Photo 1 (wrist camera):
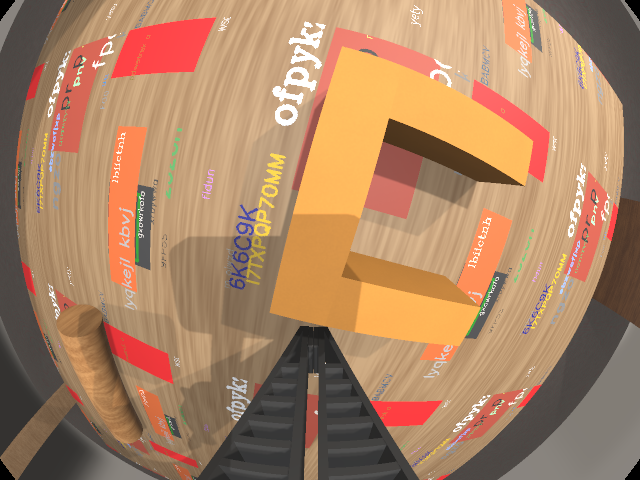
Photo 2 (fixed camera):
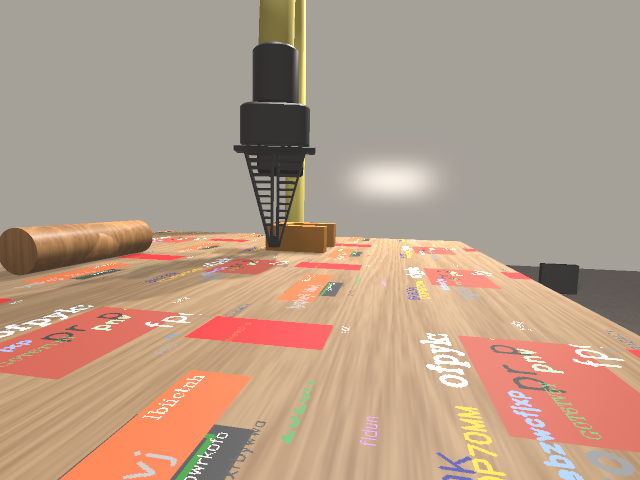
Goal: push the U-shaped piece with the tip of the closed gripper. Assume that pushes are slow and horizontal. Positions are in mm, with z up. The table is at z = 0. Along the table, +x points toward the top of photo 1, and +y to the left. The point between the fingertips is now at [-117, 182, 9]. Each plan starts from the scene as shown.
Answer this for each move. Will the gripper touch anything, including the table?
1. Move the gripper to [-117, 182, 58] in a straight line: No
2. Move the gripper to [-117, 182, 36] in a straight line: No
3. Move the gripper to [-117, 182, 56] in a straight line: No
